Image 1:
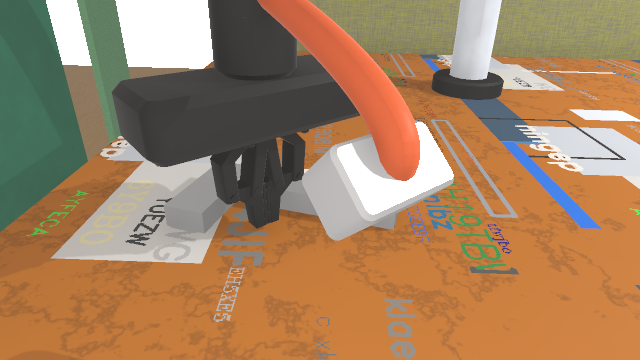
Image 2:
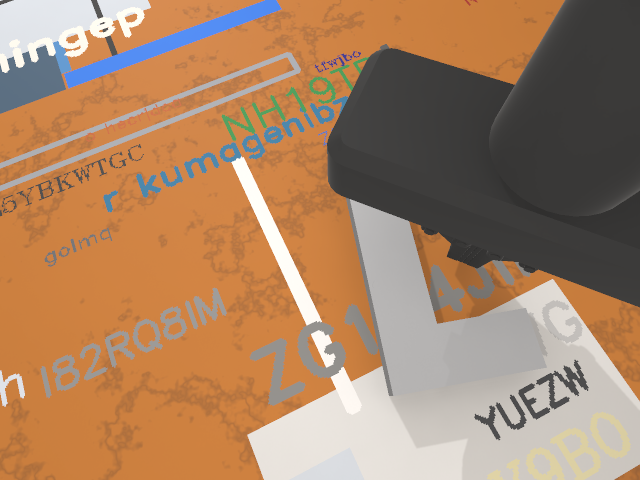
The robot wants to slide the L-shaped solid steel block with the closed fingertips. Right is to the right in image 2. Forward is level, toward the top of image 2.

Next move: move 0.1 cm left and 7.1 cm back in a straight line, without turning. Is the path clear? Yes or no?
No
